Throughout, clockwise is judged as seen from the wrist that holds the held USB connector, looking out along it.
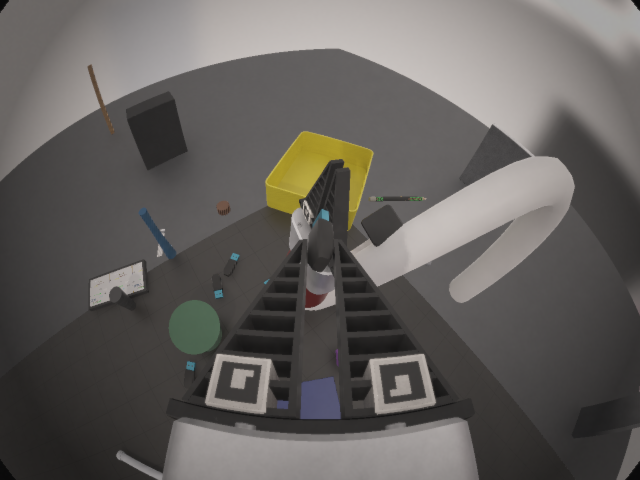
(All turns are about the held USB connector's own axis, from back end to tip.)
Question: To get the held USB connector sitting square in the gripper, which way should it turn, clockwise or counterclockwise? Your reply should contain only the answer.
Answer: Counterclockwise
